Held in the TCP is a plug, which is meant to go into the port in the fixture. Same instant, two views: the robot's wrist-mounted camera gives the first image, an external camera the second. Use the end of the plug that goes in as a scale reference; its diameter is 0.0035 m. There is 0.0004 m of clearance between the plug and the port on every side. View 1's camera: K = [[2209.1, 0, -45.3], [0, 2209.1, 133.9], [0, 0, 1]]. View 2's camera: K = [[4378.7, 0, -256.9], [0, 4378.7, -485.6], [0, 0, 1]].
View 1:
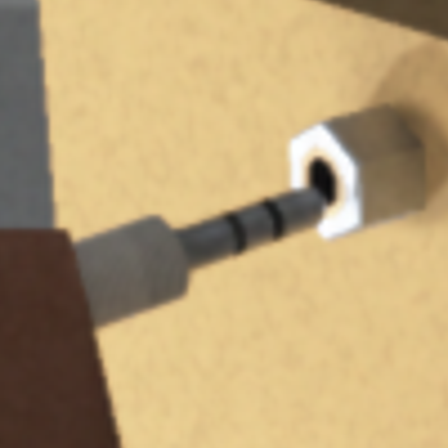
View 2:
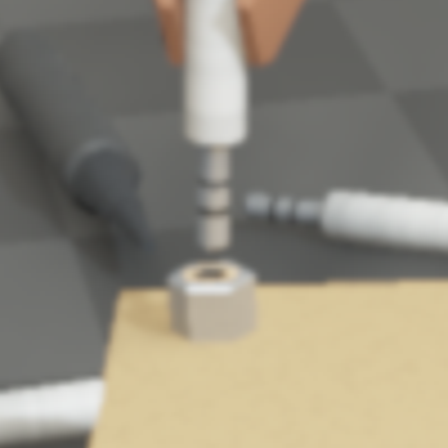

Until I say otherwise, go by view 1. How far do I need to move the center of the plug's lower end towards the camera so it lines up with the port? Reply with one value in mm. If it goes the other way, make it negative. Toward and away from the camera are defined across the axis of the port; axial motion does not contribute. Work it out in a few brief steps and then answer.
View 1: tip at (317, 203), port at (323, 181)
View 2: tip at (213, 245), port at (210, 274)
Let g be the gap along the axis, d the offset away from view 1's camera, and s the offset downward in view 1
s ≈ 1.5 mm
In view 1 it looks 0.9 mm out along the axis: 0.83 g + 0.56 d = 0.9
In view 2 it looks 3.4 mm out along the axis: 0.95 g - 0.31 d + 0.11 s = 3.4
Solving: g = 2.6 mm, d = -2.3 mm
Answer: -2.3

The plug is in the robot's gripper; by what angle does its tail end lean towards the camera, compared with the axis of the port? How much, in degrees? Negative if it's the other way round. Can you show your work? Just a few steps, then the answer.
If it were straight, the plug would be seen about 57° from end-on
It's seen about 61° from end-on
Its tail end leans 61 - 57 = 4° away from the camera, so its tip points towards the camera
Answer: -4

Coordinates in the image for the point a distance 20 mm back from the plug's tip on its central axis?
(97, 280)

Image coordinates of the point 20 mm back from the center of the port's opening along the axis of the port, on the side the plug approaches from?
(111, 241)

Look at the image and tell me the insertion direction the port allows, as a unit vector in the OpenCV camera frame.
[0.88, -0.22, 0.42]

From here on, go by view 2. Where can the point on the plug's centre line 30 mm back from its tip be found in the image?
(215, 4)

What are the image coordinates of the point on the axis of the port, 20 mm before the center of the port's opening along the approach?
(198, 112)

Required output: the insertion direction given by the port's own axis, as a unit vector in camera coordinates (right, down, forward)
[0.08, 0.98, 0.15]

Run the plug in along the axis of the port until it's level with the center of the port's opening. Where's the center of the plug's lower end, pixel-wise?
(215, 267)

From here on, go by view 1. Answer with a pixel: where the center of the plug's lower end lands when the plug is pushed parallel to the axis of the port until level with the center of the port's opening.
(344, 195)
